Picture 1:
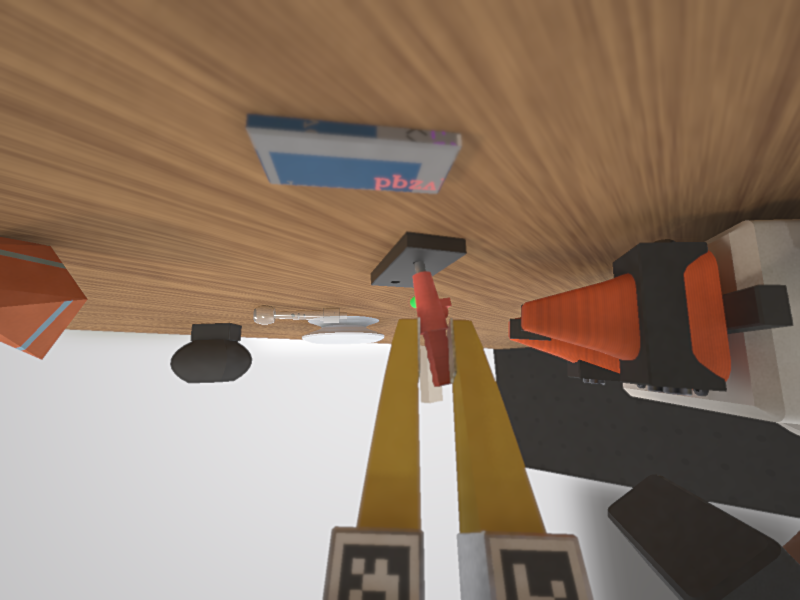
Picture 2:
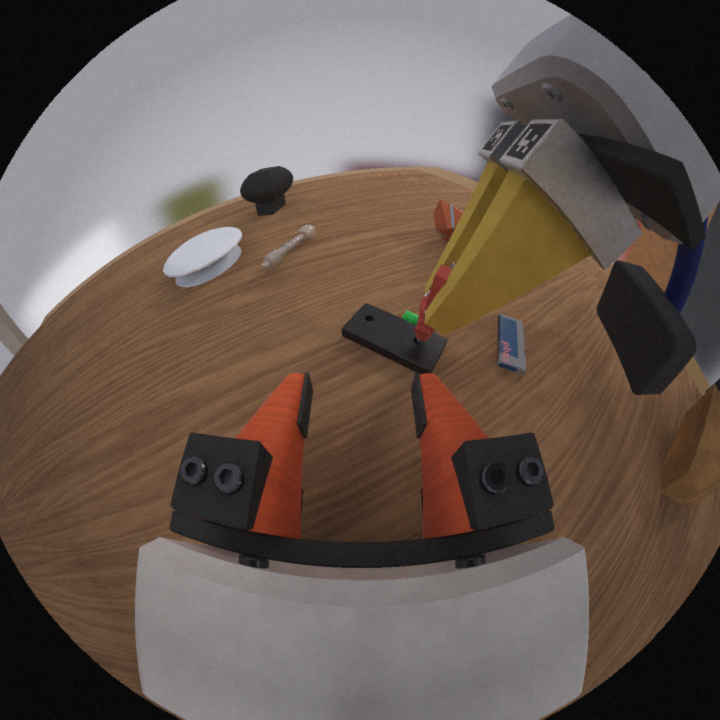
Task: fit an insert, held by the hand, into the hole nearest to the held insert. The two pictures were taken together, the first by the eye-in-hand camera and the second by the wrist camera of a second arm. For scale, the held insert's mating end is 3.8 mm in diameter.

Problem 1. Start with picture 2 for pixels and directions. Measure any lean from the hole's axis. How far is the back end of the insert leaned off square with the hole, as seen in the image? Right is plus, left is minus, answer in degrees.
2.5°

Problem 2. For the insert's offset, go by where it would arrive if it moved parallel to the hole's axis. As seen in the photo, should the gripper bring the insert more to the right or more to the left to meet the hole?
It should bring it more to the left.

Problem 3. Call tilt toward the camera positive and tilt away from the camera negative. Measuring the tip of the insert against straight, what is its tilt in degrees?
-8.6°

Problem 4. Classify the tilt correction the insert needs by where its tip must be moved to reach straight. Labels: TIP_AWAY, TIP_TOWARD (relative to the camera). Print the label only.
TIP_TOWARD

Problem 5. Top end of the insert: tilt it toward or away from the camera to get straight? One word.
away
